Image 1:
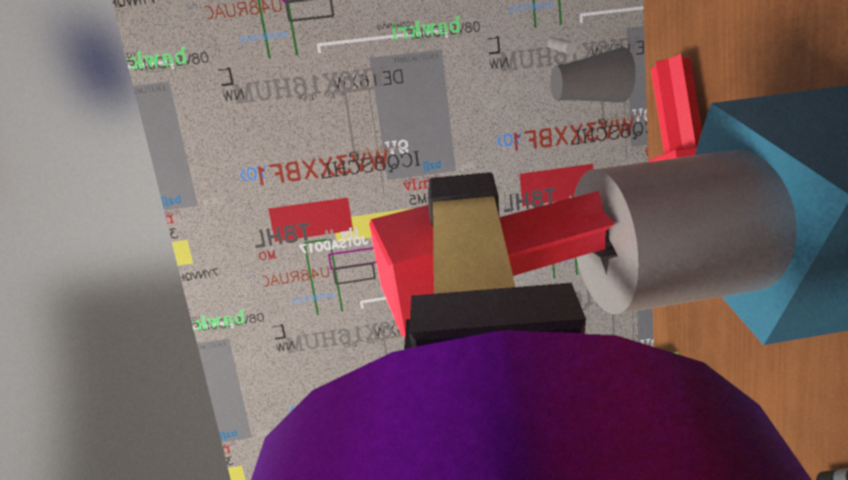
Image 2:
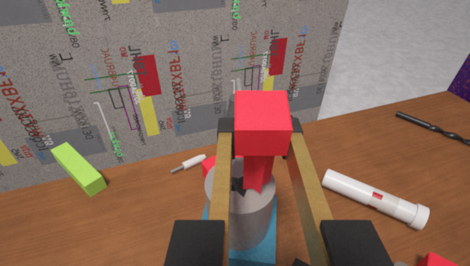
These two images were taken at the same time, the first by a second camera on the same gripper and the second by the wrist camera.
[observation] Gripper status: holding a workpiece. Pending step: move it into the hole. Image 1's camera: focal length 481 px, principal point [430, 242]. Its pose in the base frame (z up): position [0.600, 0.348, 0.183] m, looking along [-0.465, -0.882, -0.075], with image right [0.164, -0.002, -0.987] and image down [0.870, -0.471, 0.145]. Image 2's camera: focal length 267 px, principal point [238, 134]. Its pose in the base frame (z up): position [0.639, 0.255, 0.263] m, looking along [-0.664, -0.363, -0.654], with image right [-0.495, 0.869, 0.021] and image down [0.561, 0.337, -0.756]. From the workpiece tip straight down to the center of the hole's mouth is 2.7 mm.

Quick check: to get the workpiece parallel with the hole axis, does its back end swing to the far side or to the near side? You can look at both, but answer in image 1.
Far side
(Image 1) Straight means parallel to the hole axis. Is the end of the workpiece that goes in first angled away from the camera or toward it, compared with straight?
away
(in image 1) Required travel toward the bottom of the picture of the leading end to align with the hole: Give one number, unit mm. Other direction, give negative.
9.1
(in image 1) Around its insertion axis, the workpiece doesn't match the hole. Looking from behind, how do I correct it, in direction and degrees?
Clockwise by 7°
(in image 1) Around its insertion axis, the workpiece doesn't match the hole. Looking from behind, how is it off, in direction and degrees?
Counter-clockwise by 7°
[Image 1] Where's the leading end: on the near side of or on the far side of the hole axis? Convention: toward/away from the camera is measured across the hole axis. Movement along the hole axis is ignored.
Near side
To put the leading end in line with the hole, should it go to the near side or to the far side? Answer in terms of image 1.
Far side
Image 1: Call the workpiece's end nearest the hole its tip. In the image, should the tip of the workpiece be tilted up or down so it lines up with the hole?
down
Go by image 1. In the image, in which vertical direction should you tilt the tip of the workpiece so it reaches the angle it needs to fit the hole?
Down
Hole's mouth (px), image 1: [602, 244]
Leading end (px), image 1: [597, 218]
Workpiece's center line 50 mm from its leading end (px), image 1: [460, 256]
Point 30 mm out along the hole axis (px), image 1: [519, 256]
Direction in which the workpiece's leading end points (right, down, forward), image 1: [0.94, -0.25, 0.22]
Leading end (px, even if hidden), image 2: [255, 181]
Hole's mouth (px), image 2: [240, 184]
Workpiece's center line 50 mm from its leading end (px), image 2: [259, 138]
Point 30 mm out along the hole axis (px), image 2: [241, 155]
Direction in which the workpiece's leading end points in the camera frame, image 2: [0.00, 0.63, 0.78]
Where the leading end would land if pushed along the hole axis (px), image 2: [254, 184]
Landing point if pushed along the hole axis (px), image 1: [604, 217]
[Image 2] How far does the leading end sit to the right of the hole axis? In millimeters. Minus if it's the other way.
10.2
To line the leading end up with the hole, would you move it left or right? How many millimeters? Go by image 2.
Left, 10.2 mm
